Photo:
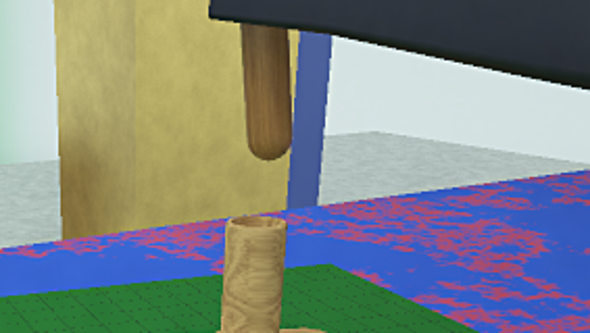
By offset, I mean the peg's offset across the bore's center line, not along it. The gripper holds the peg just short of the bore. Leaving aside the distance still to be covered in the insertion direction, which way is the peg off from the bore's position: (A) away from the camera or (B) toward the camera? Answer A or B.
A
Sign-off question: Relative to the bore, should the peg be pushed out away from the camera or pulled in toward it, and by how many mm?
In toward the camera, 4.0 mm
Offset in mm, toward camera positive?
-4.0 mm
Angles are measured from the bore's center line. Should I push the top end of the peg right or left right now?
Right
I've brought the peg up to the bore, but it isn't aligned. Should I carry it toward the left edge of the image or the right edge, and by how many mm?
The left edge, 2.2 mm
